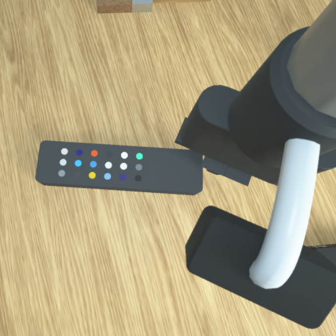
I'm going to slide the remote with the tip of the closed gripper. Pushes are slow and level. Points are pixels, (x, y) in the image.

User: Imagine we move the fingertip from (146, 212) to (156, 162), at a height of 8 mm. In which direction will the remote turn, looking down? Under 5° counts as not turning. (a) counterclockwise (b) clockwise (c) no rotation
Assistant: a

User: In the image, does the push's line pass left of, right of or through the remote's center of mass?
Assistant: Right of it

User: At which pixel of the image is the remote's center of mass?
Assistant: (119, 168)
